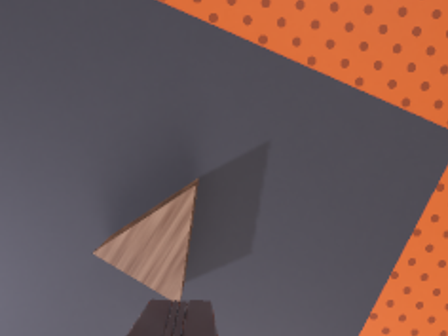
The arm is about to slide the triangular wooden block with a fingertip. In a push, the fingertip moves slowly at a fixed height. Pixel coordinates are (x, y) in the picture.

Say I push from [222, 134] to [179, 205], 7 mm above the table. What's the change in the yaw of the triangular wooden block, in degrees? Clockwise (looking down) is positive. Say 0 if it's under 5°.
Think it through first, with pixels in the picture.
In the picture, it goes mostly down.
The center of mass is at [159, 240]. Projected to the push's height, it's at [162, 236].
The push's line passes through the center of mass.
Pushing down, through the center of mass, slides it with almost no turn.
Answer: 0
